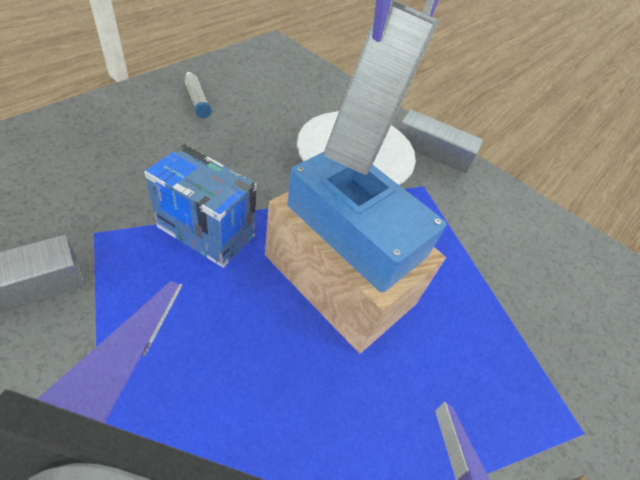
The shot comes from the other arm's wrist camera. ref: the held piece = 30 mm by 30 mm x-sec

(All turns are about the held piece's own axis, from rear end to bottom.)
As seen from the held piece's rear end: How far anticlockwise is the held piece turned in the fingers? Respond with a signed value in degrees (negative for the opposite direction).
26.1

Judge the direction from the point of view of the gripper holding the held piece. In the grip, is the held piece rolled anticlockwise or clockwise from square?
anticlockwise
